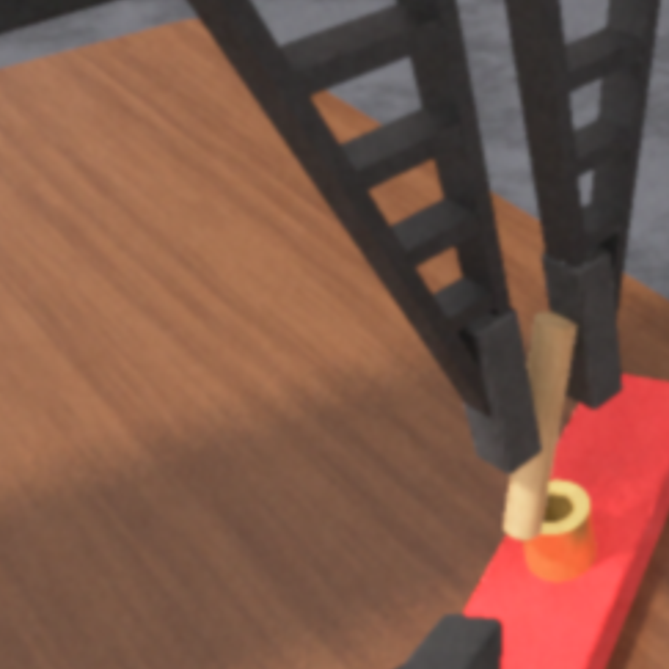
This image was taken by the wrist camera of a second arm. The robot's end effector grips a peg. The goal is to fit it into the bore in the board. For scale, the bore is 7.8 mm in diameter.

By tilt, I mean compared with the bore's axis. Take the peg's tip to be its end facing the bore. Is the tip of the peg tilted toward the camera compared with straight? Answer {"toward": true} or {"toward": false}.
{"toward": true}

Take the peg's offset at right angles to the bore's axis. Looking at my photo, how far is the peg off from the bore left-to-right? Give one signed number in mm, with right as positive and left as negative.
-6.3 mm

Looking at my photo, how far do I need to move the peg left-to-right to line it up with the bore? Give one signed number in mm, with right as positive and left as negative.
+6.3 mm

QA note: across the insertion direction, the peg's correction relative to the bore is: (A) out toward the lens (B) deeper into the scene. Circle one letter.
B

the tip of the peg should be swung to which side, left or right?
right
